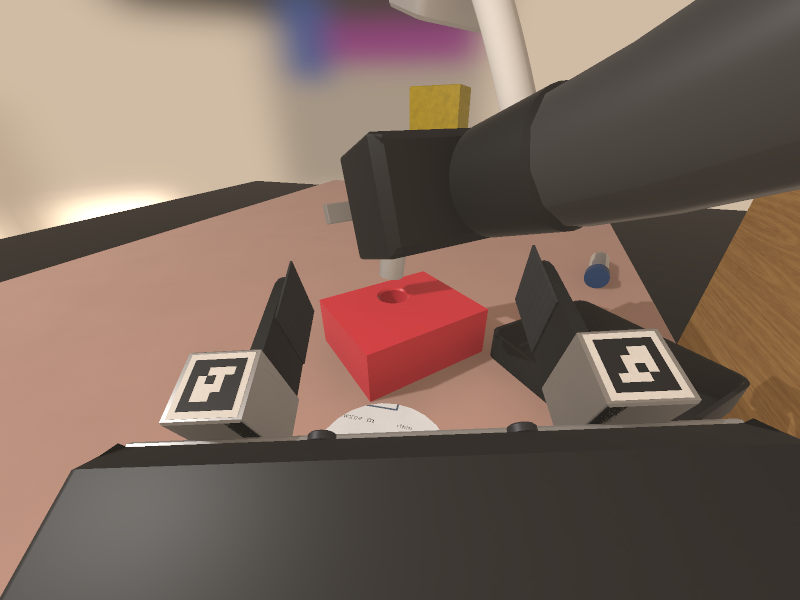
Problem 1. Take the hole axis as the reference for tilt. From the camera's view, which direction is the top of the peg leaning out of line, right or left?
Right
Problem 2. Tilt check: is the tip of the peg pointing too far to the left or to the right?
left
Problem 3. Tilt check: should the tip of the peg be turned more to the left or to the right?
right
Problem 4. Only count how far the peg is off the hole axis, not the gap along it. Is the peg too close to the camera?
No.
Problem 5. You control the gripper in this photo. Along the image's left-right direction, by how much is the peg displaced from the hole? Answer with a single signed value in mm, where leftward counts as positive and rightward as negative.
+1 mm
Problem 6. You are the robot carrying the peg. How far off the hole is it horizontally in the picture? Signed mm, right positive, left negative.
-1 mm
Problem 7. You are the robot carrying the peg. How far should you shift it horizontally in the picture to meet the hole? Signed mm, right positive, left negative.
+1 mm
